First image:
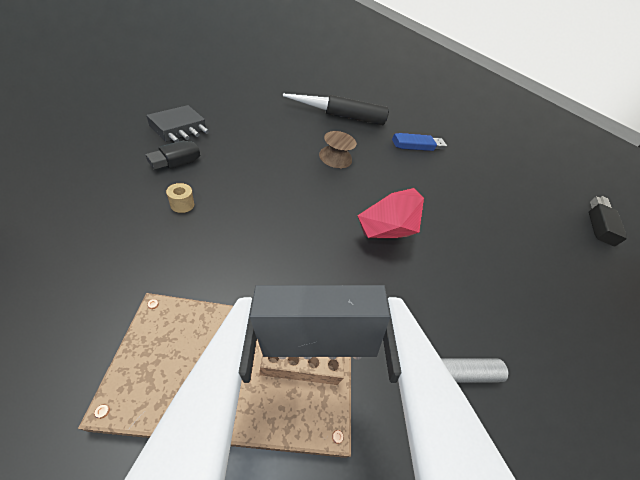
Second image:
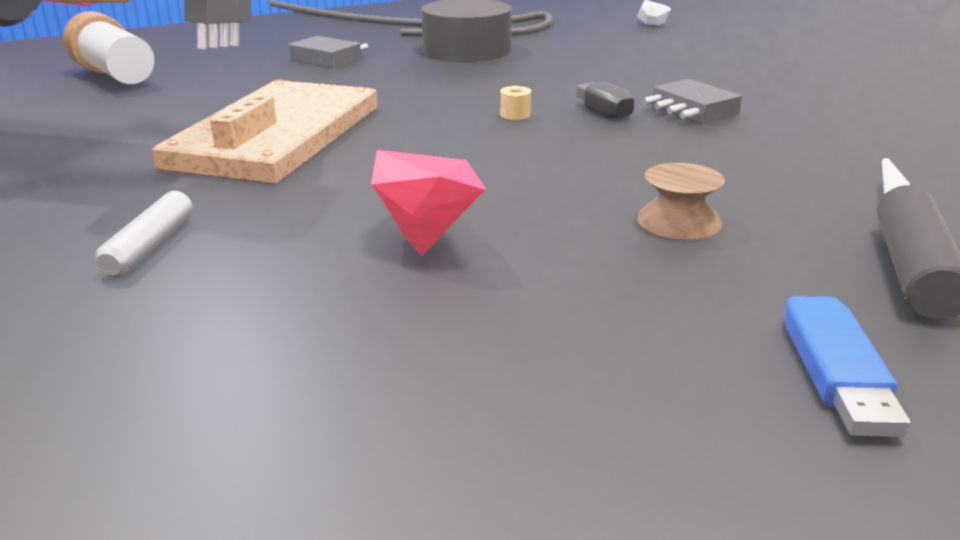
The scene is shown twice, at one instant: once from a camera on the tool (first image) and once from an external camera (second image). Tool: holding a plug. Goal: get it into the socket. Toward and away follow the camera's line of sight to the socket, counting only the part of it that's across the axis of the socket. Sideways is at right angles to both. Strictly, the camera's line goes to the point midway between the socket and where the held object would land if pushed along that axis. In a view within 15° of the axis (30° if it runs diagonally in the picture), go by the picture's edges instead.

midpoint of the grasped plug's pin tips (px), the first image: (319, 354)
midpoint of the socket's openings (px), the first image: (304, 360)
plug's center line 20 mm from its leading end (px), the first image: (319, 324)
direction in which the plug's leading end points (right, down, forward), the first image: [0.00, 0.69, 0.72]
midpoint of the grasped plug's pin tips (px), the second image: (218, 46)
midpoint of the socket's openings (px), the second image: (242, 106)
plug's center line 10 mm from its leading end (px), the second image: (219, 19)
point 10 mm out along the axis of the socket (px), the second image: (239, 81)
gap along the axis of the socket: 23.8 mm
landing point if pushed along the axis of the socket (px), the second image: (228, 107)
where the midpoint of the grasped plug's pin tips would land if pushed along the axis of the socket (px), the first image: (308, 375)

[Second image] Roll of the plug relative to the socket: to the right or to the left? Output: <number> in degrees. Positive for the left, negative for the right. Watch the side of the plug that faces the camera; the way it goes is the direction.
-3.5

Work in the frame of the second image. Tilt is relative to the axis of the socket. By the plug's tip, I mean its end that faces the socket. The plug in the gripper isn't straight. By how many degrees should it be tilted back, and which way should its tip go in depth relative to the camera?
7.2°, tip away from the camera

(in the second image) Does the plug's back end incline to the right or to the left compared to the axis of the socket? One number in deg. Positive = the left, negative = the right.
-9.3

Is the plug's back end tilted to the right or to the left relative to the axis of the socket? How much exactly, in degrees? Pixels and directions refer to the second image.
right, 9.3°

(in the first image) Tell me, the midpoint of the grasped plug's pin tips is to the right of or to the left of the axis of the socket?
right

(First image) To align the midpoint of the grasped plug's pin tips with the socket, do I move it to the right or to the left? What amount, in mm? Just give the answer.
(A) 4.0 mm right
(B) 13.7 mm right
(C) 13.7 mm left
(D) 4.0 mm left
D
